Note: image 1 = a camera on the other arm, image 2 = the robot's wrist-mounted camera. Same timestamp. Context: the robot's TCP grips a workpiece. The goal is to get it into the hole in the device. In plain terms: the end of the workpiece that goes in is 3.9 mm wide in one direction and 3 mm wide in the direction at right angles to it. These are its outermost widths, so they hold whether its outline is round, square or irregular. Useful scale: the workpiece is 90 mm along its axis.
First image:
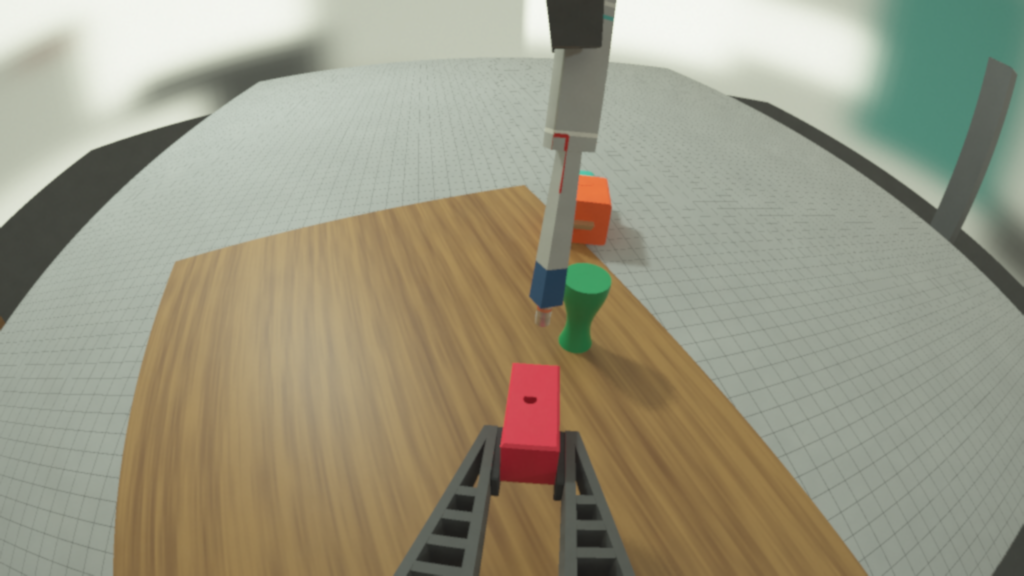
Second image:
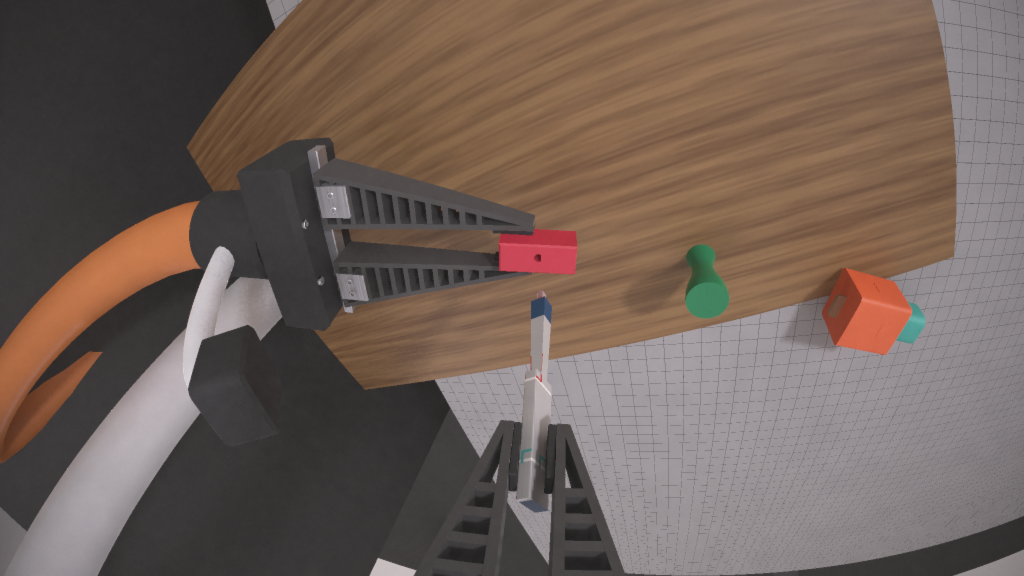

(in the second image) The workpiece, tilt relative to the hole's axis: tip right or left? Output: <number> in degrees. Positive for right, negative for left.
-1
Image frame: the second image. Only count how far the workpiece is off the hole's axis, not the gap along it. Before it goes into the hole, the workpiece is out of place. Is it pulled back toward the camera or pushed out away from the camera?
Pushed out
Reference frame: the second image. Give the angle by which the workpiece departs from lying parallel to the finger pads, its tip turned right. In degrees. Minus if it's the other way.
-1
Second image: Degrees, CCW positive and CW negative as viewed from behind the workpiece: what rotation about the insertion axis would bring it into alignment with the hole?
-30°
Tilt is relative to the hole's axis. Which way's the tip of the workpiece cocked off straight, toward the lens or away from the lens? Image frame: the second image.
Toward
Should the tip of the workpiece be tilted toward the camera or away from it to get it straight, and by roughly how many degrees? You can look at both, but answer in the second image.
Away from the camera, 5°
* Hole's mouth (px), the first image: (530, 399)
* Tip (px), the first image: (541, 323)
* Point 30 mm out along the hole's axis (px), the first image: (535, 310)
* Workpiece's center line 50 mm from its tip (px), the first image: (572, 126)
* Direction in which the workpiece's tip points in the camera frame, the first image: [-0.11, 0.88, 0.47]
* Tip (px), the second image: (541, 293)
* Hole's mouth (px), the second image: (538, 258)
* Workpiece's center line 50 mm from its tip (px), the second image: (538, 391)
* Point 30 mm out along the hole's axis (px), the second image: (536, 296)
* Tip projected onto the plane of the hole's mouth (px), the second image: (543, 261)
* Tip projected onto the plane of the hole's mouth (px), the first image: (536, 394)
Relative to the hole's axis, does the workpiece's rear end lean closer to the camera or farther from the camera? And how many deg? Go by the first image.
Farther, 1°
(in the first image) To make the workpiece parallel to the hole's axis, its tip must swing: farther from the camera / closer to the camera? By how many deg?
Farther, 1°
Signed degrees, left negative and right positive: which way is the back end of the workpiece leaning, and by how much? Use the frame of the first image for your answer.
+5°
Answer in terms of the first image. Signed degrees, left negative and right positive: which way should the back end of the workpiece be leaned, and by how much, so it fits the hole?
-5°
